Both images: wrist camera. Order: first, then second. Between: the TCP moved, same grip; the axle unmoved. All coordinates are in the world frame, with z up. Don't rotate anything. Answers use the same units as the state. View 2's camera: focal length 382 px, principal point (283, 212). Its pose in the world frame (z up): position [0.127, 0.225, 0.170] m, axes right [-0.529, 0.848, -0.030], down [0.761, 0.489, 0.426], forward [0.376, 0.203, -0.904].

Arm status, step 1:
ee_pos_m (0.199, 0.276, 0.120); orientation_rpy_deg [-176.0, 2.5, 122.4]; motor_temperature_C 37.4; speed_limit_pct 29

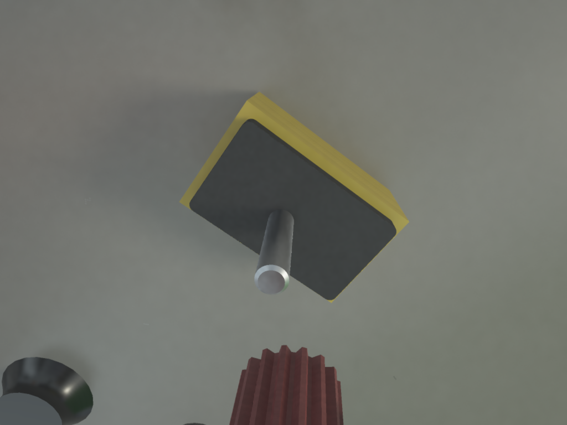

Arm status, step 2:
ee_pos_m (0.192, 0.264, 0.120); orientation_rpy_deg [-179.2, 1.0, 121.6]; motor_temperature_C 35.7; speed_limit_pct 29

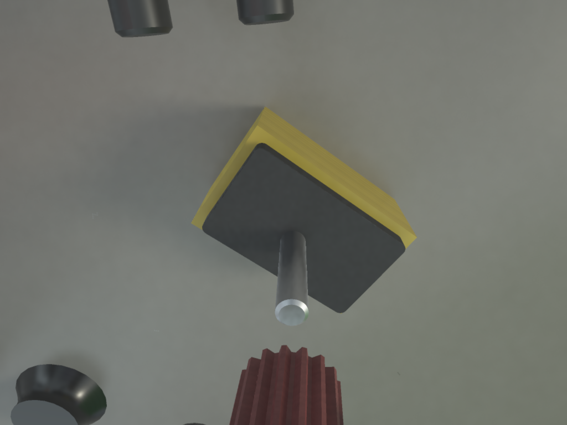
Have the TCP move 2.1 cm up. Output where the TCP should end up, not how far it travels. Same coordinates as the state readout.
(0.192, 0.264, 0.141)
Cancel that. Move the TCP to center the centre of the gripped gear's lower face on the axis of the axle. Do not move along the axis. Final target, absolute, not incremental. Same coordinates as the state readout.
(0.187, 0.261, 0.120)
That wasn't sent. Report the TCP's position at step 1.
(0.199, 0.276, 0.120)
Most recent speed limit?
29%
